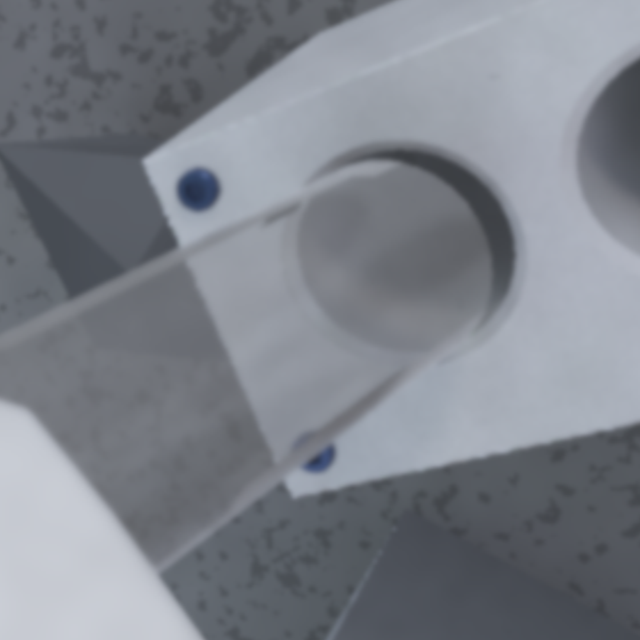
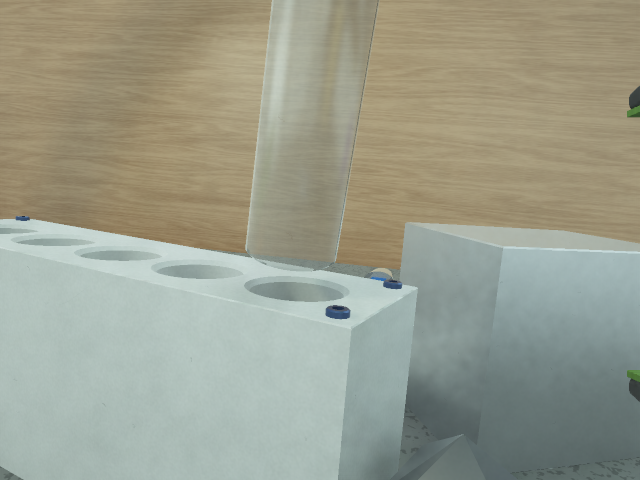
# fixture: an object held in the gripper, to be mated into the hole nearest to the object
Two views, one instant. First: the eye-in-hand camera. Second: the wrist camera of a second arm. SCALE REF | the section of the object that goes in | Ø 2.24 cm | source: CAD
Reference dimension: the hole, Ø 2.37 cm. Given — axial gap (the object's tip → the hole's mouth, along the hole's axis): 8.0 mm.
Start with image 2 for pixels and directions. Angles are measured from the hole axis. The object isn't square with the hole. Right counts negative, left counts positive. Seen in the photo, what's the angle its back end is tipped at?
-4°

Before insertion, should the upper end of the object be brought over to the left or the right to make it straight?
left

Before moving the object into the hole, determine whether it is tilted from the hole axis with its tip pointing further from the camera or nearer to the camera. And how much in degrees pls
10° further

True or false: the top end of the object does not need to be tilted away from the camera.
False

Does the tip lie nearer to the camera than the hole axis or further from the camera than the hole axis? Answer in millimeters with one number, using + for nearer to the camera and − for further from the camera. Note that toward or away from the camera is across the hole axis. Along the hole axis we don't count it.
0.6

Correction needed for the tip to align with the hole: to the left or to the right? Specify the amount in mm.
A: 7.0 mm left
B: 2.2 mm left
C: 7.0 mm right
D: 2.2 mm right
D

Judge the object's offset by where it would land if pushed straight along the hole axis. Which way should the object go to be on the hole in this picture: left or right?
right
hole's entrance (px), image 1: [399, 257]
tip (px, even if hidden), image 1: [388, 263]
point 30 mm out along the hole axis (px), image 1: [317, 360]
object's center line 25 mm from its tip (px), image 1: [273, 334]
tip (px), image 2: [290, 255]
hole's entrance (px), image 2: [297, 287]
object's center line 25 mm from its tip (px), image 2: [304, 154]
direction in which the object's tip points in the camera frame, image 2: [-0.15, 0.94, 0.30]
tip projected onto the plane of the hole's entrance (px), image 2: [288, 287]
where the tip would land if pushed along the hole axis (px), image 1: [408, 239]
